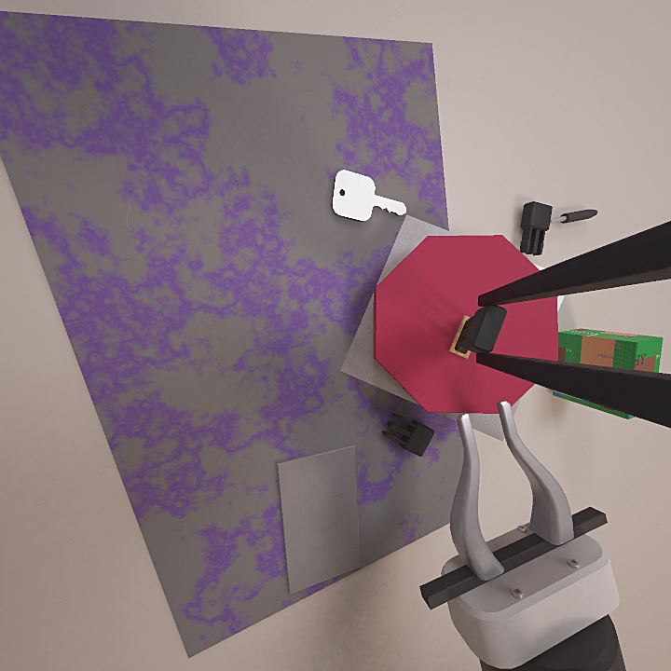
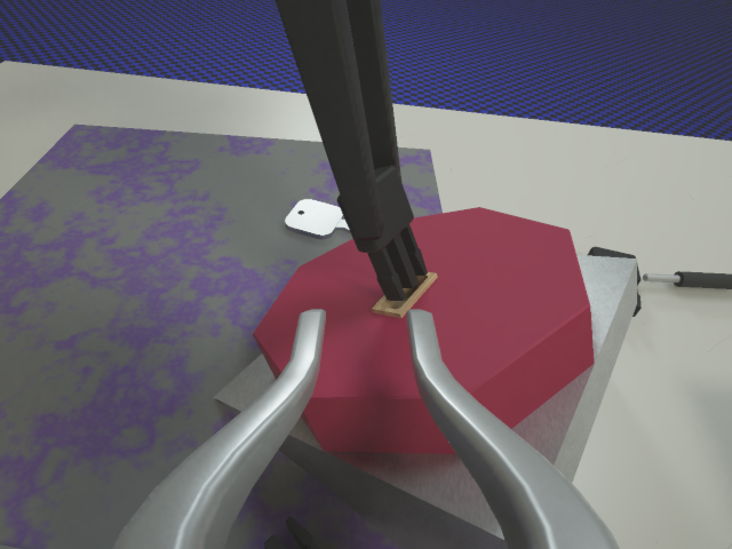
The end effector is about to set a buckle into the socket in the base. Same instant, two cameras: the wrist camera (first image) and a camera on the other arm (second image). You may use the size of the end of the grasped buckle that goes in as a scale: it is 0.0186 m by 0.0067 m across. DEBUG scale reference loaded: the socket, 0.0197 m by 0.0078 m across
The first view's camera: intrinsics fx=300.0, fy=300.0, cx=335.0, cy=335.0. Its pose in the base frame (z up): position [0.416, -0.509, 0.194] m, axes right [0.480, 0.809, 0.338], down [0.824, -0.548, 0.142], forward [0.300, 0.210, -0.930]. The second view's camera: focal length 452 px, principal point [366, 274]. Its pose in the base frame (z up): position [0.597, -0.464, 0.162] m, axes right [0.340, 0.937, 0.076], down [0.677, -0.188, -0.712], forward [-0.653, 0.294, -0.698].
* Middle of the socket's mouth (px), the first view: [466, 336]
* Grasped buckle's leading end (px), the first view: [468, 334]
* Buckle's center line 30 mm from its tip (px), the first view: [484, 329]
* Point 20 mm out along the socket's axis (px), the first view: [480, 336]
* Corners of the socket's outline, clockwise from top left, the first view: [466, 319], [479, 324], [466, 354], [453, 349]
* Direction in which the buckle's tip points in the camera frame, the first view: [0.17, 0.07, 0.98]
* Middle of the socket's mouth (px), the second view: [404, 290]
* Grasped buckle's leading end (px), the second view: [407, 286]
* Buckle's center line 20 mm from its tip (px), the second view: [386, 233]
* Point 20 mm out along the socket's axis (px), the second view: [389, 237]
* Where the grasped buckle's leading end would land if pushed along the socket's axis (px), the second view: [408, 287]
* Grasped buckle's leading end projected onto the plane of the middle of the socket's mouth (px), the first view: [467, 334]
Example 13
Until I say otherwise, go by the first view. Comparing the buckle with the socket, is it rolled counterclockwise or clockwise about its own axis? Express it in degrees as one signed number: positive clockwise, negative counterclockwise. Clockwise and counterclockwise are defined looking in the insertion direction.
-2
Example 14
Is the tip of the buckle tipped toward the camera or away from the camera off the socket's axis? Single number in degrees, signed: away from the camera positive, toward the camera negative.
+6
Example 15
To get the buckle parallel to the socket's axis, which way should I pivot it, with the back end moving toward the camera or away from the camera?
Away
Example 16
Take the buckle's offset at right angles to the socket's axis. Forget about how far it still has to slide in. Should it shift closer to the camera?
Yes
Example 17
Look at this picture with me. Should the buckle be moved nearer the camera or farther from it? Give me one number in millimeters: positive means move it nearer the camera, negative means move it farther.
+1.1 mm
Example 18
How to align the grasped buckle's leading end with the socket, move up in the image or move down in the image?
Down
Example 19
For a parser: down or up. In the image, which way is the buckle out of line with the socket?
up
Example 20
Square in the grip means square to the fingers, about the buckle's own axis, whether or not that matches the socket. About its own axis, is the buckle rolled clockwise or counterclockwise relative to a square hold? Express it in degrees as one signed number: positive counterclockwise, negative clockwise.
-19
